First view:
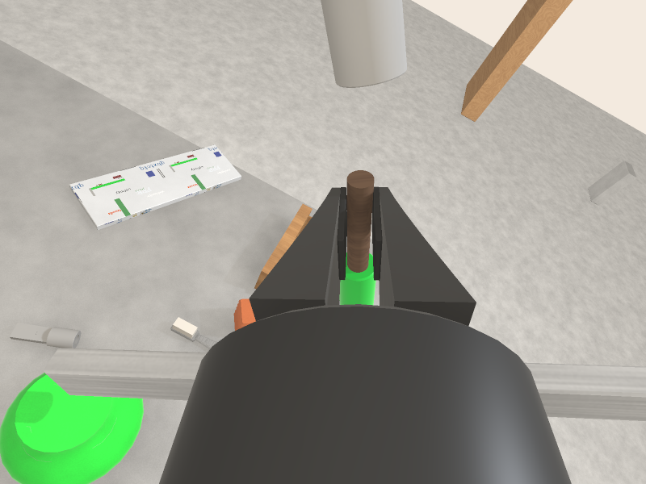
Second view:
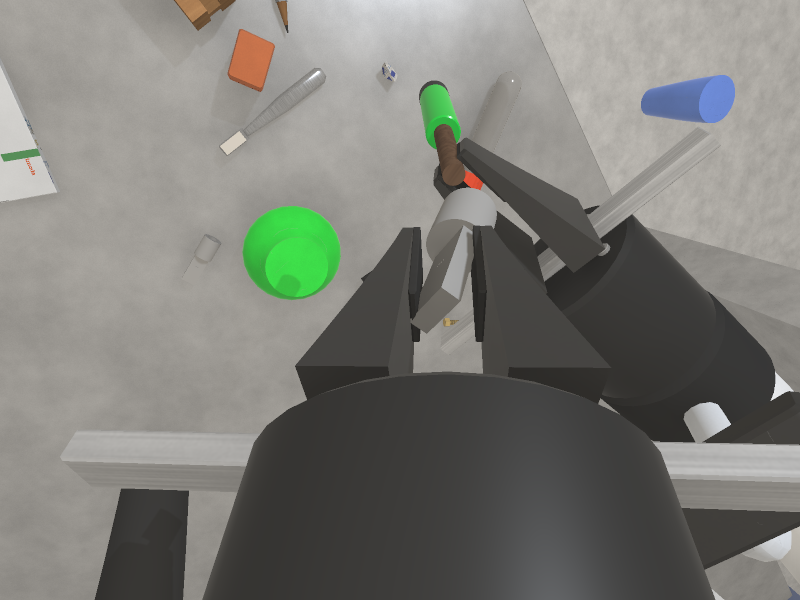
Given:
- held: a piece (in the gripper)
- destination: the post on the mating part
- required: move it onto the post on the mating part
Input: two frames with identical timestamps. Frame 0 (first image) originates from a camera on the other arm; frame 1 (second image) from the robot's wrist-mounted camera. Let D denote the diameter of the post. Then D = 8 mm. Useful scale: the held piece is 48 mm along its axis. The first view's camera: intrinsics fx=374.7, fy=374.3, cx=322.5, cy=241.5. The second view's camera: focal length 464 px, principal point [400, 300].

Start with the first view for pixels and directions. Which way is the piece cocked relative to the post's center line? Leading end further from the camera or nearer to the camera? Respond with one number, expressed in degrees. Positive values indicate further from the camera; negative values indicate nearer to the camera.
-13
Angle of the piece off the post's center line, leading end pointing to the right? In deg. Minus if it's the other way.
10
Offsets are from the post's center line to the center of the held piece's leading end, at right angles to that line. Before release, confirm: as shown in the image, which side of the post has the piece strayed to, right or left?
Right
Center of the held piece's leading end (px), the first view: [370, 76]
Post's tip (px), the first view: [360, 179]
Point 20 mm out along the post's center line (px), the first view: [362, 118]
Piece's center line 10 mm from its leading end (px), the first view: [364, 27]
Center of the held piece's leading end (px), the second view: [468, 213]
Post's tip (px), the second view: [453, 174]
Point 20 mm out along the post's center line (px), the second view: [460, 201]
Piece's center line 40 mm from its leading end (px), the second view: [440, 291]
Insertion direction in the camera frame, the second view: [-0.01, -0.62, 0.78]
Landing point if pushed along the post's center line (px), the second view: [457, 171]
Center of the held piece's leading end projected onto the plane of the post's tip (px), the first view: [366, 178]
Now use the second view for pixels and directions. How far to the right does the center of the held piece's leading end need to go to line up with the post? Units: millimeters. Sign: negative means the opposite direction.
-1.3
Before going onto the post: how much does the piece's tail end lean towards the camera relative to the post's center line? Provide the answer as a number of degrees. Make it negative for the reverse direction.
6
